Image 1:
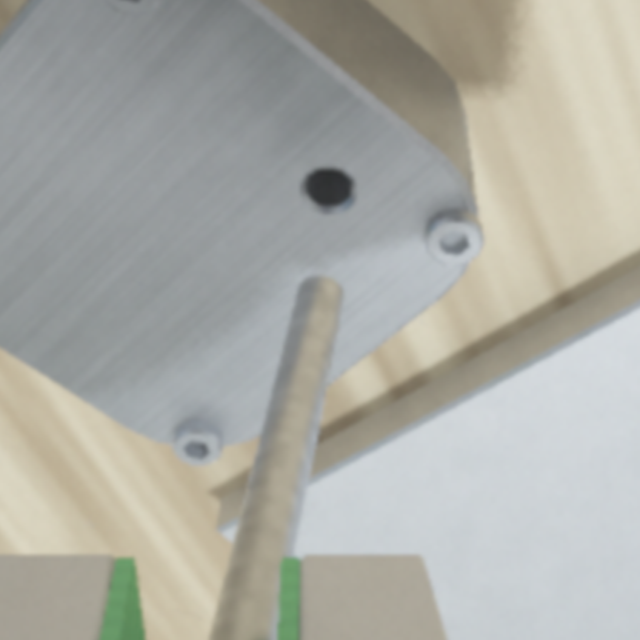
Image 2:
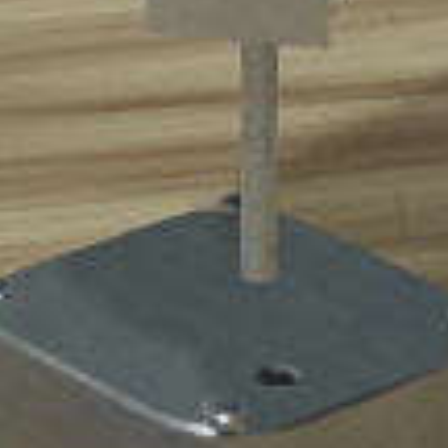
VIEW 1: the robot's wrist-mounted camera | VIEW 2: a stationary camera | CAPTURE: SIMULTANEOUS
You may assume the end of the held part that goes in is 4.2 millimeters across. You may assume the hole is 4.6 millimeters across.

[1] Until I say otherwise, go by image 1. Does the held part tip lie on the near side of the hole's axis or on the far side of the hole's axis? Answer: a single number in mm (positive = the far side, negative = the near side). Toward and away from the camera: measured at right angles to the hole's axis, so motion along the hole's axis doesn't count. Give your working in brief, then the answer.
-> Image 1: leading end at (321, 293), hole at (328, 191)
Image 2: leading end at (259, 275), hole at (276, 375)
Let g be the gap along the axis, d the offset away from image 1's camera, and s the offset to the right in image 1
s ≈ 0.2 mm
In image 1 it looks 9.0 mm out along the axis: 0.57 g + 0.82 d = 9.0
In image 2 it looks 11.3 mm out along the axis: 0.9 g + 0.07 d - 0.44 s = 11.3
Solving: g = 12.5 mm, d = 2.3 mm
So: 2.3
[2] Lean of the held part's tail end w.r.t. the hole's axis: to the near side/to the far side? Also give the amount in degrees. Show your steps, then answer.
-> If it were straight, the held part would be seen about 40° from end-on
It's seen about 43° from end-on
Its tail end leans 43 - 40 = 3° to the far side, so its leading end points to the near side
So: far side, 3°
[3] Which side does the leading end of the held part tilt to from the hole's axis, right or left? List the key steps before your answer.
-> Leading end at (321, 293)
30 mm back along its center line: (248, 615)
If it were straight, that would be at (291, 610)
The difference has a component of 43.2 px left
At about 16.02 px/mm, that's 43.2 / 16.02 = 2.7 mm
Its tail end leans asin(2.7 / 30) = 5° that way, so its leading end points right
So: right
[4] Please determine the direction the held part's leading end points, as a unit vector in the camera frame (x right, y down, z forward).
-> [0.15, -0.52, 0.84]
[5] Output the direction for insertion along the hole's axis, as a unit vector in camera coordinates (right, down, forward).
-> [0.05, -0.50, 0.87]
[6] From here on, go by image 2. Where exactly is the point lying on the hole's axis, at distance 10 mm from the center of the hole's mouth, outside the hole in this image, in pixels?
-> (278, 296)
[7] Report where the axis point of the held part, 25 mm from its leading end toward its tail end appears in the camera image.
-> (260, 63)
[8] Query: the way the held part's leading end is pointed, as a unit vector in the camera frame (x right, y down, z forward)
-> [-0.03, 0.89, 0.46]
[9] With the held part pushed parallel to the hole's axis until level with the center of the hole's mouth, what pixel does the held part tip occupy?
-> (256, 374)
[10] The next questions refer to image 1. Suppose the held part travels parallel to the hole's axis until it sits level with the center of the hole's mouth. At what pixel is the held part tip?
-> (328, 210)
